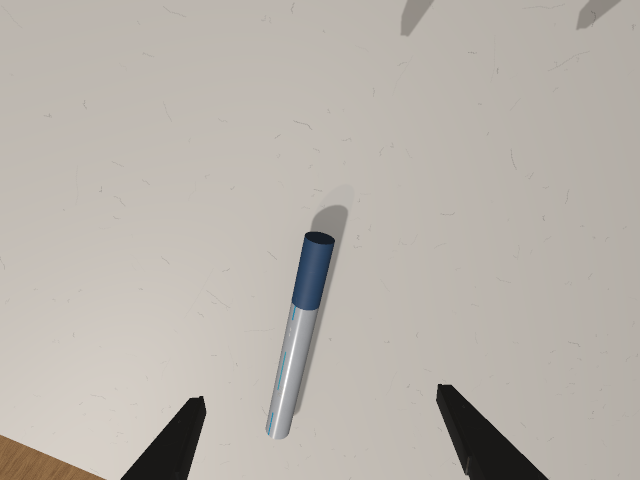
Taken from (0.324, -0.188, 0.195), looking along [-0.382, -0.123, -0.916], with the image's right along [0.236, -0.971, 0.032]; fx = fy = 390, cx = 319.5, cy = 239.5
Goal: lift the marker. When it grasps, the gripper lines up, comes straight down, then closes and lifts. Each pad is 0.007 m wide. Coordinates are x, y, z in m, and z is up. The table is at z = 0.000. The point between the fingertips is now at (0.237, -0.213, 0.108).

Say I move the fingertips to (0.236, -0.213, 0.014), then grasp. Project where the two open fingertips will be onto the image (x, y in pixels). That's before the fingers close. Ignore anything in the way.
(249, 264) and (382, 258)

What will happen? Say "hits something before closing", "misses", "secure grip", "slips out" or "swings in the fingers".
slips out

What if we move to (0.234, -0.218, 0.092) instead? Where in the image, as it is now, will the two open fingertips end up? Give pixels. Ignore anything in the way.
(232, 377) and (434, 366)

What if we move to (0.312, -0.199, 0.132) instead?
(144, 170) and (567, 152)

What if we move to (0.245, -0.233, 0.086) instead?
(282, 348) and (480, 338)
